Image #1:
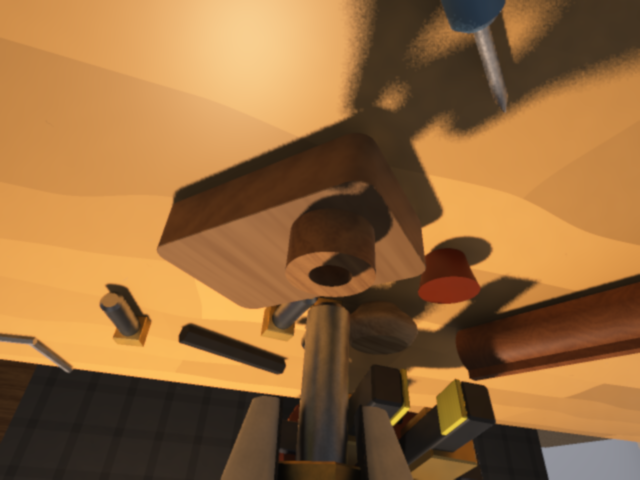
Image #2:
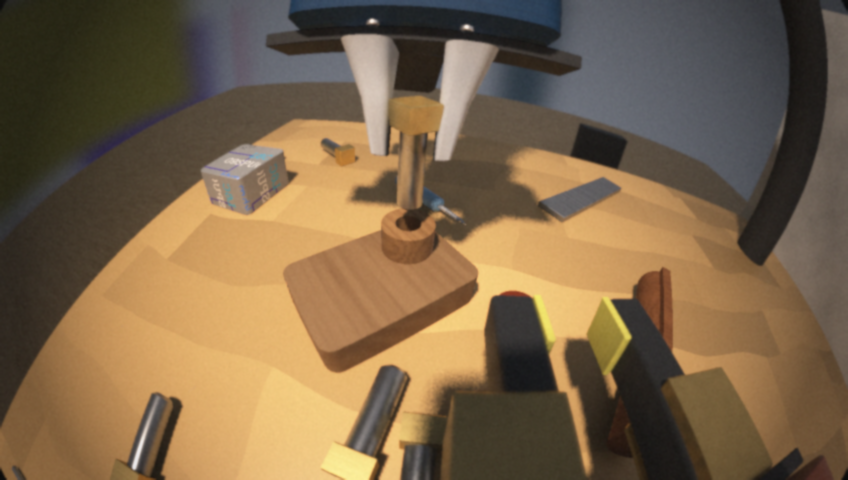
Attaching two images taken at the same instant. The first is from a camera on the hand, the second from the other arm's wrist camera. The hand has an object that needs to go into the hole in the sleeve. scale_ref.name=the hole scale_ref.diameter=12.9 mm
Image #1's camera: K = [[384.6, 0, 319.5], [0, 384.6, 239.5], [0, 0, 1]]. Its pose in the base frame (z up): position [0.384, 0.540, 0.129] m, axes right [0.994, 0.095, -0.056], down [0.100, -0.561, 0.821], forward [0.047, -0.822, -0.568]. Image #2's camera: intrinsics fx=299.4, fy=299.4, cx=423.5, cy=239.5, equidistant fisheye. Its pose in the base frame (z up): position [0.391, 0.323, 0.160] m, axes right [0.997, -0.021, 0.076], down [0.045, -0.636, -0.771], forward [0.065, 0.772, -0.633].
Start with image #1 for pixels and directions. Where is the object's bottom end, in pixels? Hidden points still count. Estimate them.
(328, 307)
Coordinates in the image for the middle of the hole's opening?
(330, 276)
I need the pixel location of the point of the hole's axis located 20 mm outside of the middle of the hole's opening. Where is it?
(327, 342)
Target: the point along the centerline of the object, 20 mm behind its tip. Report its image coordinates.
(325, 381)
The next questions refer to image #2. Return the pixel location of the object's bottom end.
(409, 205)
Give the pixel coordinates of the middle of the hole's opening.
(408, 223)
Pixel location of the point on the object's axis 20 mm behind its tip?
(411, 167)
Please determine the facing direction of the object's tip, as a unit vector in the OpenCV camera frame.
[-0.07, 0.77, 0.64]
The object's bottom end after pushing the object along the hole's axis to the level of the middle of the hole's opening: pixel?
(408, 223)
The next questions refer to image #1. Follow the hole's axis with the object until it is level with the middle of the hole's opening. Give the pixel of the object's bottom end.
(330, 276)
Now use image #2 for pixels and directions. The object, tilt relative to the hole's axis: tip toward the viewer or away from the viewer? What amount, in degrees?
0.3° away
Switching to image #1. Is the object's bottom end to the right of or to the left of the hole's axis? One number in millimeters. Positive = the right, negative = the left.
0.0
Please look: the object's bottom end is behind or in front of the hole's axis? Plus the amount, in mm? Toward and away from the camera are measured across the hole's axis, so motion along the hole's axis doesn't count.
0.1 mm in front
